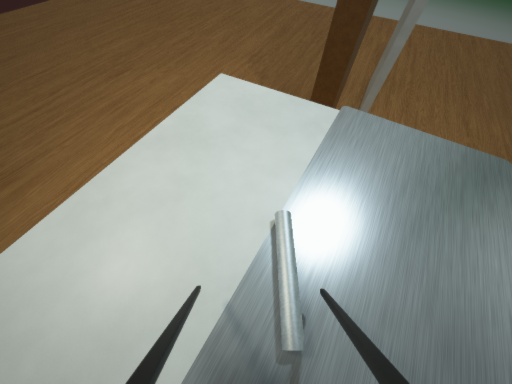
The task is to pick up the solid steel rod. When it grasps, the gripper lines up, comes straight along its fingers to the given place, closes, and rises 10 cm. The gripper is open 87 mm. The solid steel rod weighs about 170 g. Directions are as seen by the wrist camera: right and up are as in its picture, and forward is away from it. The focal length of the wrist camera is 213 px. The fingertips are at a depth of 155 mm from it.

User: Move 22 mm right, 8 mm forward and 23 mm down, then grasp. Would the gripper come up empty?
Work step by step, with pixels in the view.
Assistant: Open fingertips: [232, 313] and [345, 315]
Their height above the table: 7 mm
Way in: clear.
The fingers overlap it by 12 mm from their tips.
Width at the pads: 15 mm
Once gripped, the pads press on it head-on.
Weight: about 170 g
Center of mass: [287, 270]
The pads can hold that.
Answer: No

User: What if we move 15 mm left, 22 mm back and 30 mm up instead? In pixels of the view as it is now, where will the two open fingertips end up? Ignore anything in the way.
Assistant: [167, 254] and [306, 258]
